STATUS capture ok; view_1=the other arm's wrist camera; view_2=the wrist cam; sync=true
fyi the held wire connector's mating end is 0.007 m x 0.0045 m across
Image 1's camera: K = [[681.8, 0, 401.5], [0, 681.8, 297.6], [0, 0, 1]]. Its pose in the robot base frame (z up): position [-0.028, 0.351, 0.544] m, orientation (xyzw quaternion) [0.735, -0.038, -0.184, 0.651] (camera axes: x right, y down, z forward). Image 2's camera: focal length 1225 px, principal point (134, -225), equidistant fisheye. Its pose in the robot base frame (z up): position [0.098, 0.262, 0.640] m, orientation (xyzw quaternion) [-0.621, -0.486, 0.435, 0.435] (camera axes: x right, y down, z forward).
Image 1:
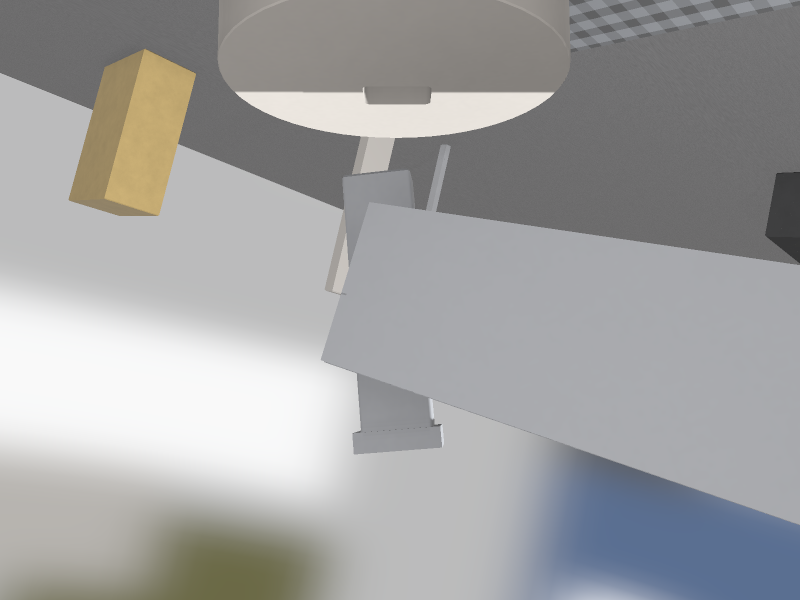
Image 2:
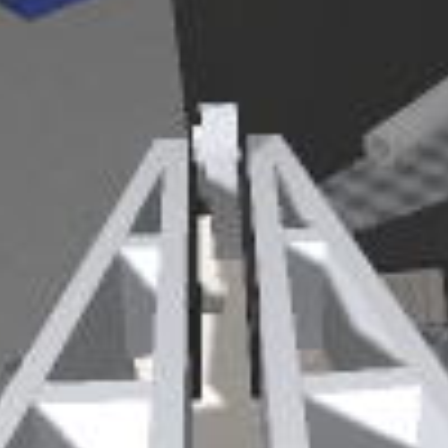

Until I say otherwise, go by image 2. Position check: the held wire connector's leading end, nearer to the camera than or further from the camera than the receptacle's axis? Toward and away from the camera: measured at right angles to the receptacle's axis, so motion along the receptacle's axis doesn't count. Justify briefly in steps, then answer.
Image 2: tip at (228, 243), receptacle at (209, 294)
Image 1: tip at (378, 177), receptacle at (397, 95)
Let g be the gap along the axis, d the offset away from image 2's camera, and s the offset to the right in image 2
s ≈ 3.9 mm
In image 2 it looks 7.5 mm out along the axis: 0.62 g + 0.78 d - 0.01 s = 7.5
In image 1 it looks 8.3 mm out along the axis: 0.92 g + 0.07 d - 0.38 s = 8.3
Solving: g = 10.5 mm, d = 1.3 mm
So: Further
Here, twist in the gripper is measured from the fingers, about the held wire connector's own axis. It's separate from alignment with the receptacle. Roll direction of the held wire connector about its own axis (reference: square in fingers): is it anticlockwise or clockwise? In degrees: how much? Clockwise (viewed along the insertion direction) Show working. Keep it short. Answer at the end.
Across its tip, its midline runs from (213, 244) to (242, 242)
Square in the fingers, that would run from (213, 244) to (242, 242)
So it's rolled about 0°
So: 0°
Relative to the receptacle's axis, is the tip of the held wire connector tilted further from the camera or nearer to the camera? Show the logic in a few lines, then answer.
Tip at (228, 243)
20 mm back along its center line: (221, 163)
If it were straight, that would be at (216, 154)
The difference has a component of 8.9 px nearer to the camera
At about 4.88 px/mm, that's 8.9 / 4.88 = 1.8 mm
Its tail end leans asin(1.8 / 20) = 5° that way, so its tip points further from the camera
So: Further
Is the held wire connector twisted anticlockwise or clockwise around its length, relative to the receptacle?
Anticlockwise
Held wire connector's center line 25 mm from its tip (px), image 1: (397, 418)
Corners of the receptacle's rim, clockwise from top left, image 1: (362, 86), (432, 86), (430, 104), (364, 104)
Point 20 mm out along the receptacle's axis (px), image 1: (397, 273)
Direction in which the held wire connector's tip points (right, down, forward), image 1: [-0.08, -0.99, 0.15]
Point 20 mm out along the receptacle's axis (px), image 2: (197, 212)
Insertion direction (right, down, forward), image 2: [0.13, 0.88, 0.45]
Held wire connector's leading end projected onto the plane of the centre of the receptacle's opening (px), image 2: (233, 284)
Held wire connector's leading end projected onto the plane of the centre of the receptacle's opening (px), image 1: (378, 82)
